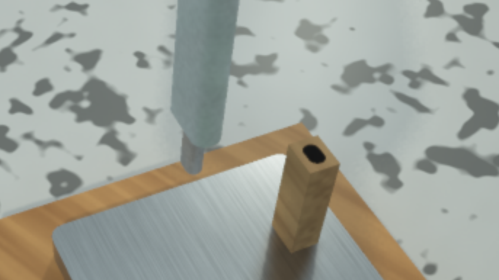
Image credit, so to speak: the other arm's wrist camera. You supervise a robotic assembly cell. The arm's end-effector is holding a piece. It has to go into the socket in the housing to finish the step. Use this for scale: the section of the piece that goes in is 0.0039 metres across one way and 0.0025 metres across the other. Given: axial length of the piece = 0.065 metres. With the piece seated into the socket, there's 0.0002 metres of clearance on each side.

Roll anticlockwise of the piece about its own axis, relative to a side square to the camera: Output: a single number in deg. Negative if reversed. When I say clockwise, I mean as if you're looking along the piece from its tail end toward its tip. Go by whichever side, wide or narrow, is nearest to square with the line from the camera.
30
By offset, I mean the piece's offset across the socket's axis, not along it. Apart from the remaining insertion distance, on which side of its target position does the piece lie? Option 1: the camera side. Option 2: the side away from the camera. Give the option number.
1
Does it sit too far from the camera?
No.
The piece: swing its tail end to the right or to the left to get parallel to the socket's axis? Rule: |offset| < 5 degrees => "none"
none
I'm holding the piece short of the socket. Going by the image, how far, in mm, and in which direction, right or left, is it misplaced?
17.3 mm, left
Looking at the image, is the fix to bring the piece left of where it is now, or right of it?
The fix is to bring it right.
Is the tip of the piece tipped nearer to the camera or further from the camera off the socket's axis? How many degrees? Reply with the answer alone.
0 degrees
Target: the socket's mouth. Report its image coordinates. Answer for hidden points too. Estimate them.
[314, 153]
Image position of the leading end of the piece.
[191, 165]
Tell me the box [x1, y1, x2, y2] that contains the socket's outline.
[302, 144, 325, 163]
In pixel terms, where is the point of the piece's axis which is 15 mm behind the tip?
[199, 83]
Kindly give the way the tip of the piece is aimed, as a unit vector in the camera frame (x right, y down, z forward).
[0.00, 0.61, 0.80]
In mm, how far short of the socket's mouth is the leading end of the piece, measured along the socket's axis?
6.8 mm
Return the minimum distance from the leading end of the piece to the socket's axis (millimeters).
21.5
